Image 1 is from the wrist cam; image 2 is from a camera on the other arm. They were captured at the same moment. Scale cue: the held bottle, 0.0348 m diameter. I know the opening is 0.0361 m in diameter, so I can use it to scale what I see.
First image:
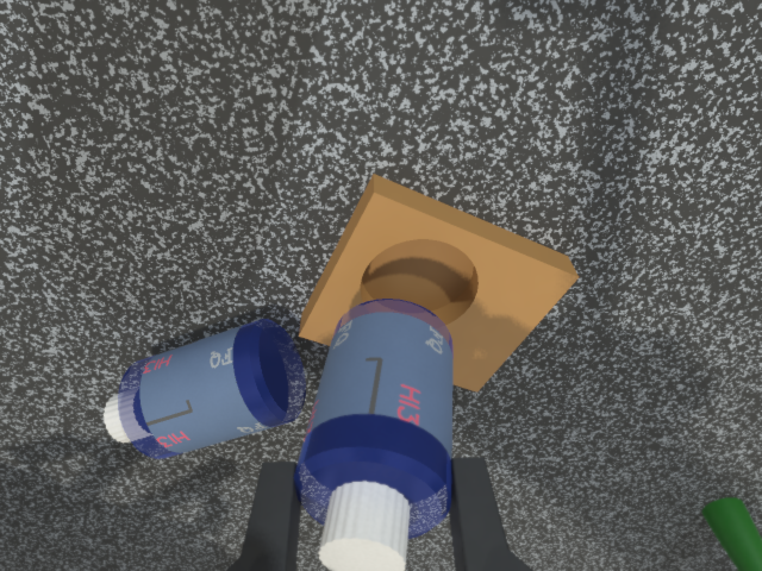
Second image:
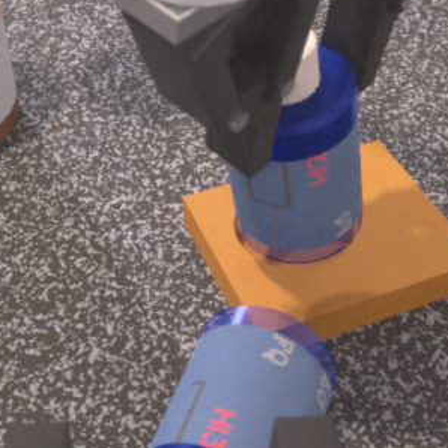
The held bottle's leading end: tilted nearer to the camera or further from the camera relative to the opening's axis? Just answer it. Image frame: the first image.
Further
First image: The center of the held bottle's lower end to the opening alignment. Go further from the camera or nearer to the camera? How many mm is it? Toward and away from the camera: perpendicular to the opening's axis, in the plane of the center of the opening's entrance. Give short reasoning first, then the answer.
The first image: leading end at (393, 340), opening at (419, 288)
The second image: leading end at (300, 218), opening at (294, 223)
Let g be the gap along the axis, d the offset away from the first image's camera, and s the offset to the right in the first image
s ≈ -9.2 mm
In the first image it looks 14.3 mm out along the axis: 0.63 g + 0.78 d + 0.04 s = 14.3
In the second image it looks 1.6 mm out along the axis: 0.71 g - 0.37 d + 0.61 s = 1.6
Solving: g = 14.0 mm, d = 7.5 mm
So: 7.5 mm nearer
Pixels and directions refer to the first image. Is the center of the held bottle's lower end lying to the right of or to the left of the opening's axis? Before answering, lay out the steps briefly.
Leading end at (393, 340), opening at (419, 288)
Gap along the axis ≈ 14.1 mm
Pushed straight in, it lands at (391, 309)
Its miss has a component of 29.8 px to the left
Scale that way ≈ 3.23 px/mm
Offset = 29.8 / 3.23 = 9.2 mm
So: Left
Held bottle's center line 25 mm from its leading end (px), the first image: (383, 407)
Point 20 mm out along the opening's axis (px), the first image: (425, 333)
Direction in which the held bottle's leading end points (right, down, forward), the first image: [0.12, -0.60, 0.79]
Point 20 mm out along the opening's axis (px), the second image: (296, 174)
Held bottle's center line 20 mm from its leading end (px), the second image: (294, 169)
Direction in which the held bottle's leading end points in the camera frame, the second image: [0.16, 0.72, 0.67]
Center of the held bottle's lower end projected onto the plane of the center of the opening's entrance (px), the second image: (298, 253)
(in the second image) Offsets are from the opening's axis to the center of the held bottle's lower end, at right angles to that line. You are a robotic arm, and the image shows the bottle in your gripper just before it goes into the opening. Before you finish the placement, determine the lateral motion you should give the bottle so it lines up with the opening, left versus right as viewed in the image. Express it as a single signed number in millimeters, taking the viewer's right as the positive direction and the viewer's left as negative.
-1.6 mm
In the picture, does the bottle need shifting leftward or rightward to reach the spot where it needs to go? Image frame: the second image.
It needs shifting leftward.
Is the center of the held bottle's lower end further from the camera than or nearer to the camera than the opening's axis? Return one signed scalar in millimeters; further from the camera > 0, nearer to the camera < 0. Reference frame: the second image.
-11.7
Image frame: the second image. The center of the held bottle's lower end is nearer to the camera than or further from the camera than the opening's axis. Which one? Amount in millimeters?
11.7 mm nearer
